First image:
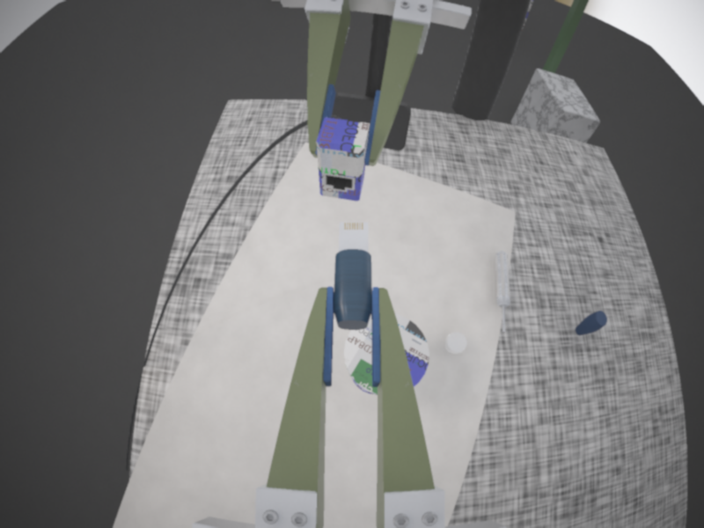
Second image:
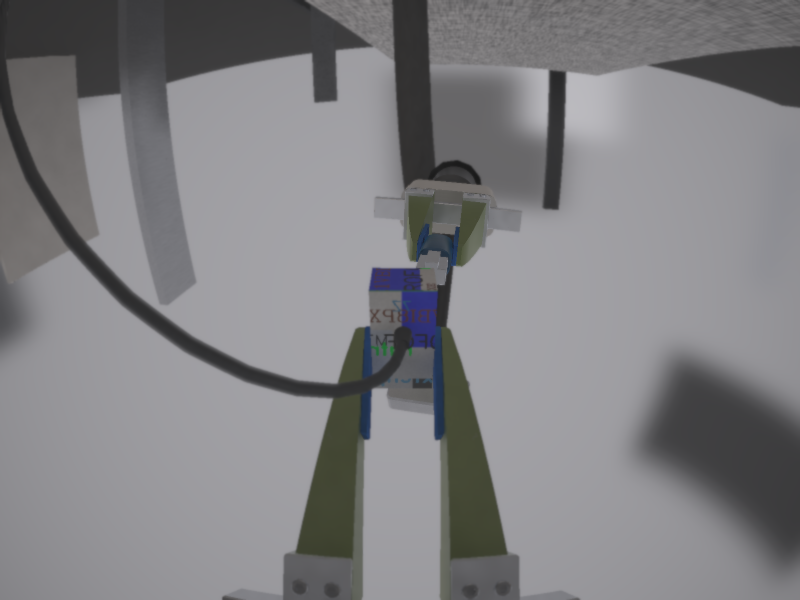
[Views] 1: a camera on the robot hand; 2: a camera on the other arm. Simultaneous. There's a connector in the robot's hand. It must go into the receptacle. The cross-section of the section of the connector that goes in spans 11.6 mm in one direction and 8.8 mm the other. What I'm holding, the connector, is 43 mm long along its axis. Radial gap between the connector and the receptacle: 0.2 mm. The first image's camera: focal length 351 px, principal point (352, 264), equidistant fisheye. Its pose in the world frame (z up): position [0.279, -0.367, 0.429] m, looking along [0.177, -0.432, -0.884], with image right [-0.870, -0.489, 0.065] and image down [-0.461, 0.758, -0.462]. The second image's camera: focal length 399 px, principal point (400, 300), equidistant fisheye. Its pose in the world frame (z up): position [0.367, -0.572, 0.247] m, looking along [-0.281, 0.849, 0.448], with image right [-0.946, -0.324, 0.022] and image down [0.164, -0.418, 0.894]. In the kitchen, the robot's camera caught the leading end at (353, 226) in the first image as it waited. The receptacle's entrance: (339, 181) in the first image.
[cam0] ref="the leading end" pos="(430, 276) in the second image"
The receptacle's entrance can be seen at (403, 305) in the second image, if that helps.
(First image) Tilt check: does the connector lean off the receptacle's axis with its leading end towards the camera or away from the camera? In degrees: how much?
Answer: Away, 6 deg
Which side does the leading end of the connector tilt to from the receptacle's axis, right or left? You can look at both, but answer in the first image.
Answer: Left
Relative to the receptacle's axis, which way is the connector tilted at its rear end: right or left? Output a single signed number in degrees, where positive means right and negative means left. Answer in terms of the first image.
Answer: 9
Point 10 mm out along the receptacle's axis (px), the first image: (334, 199)
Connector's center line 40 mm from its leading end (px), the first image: (352, 317)
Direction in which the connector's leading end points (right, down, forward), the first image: [0.01, -0.87, 0.49]
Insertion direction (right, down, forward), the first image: [0.17, -0.89, 0.41]
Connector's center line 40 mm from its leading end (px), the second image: (438, 246)
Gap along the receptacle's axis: 21.7 mm
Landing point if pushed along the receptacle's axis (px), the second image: (434, 304)
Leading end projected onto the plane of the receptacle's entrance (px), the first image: (362, 185)
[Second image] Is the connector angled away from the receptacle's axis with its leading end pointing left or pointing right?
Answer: Left
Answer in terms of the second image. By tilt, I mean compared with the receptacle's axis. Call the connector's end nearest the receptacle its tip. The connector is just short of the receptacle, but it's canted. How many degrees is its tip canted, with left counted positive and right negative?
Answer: +9°
